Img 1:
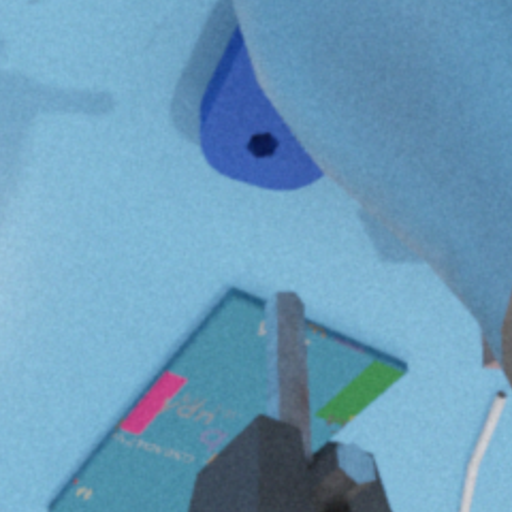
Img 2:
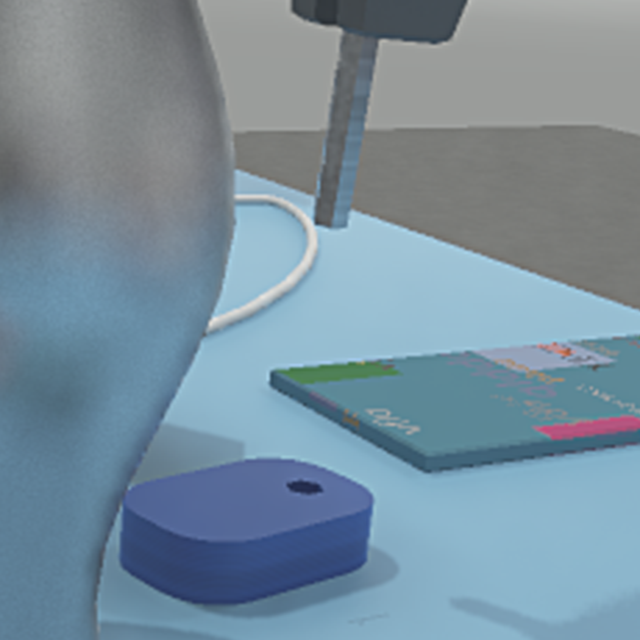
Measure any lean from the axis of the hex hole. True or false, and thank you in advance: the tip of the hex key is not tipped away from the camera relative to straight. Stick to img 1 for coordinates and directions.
False

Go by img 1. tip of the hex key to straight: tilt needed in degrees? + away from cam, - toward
-2°

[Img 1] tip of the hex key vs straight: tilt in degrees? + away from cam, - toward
+2°

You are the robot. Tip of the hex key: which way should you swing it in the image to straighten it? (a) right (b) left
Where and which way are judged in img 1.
b

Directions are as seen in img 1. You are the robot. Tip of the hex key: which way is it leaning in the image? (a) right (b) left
a

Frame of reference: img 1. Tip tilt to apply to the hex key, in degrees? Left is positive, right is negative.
+4°

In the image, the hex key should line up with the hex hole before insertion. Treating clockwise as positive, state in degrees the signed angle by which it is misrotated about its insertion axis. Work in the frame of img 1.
+8°

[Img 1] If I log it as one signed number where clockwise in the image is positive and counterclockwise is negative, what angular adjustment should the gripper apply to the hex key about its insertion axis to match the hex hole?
-8°

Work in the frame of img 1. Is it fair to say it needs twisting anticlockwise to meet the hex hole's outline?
Yes
